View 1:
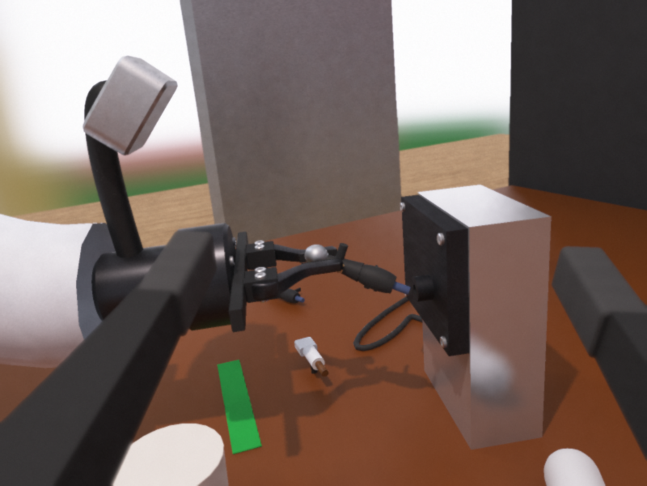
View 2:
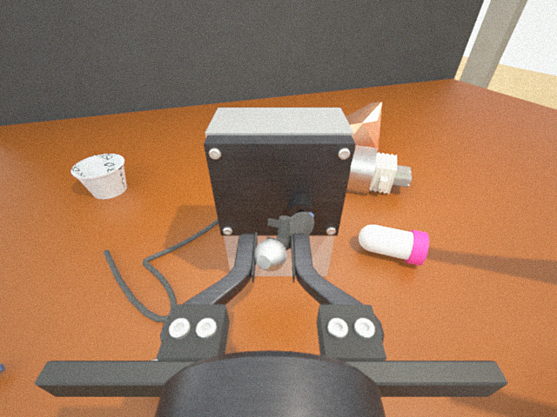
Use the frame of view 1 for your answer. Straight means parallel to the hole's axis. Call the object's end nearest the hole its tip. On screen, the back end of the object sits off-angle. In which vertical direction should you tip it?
Down
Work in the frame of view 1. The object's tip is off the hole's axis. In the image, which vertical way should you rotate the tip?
Up
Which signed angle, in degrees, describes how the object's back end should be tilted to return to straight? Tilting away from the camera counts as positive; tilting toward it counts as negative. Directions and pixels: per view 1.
-14°
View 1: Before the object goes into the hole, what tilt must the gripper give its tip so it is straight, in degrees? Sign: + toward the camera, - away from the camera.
-14°
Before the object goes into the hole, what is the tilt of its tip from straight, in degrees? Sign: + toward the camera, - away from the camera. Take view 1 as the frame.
+14°
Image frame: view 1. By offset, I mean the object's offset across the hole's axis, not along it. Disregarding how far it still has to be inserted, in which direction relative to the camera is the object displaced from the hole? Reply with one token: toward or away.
toward
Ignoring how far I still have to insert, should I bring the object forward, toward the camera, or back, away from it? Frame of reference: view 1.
I should bring it back.
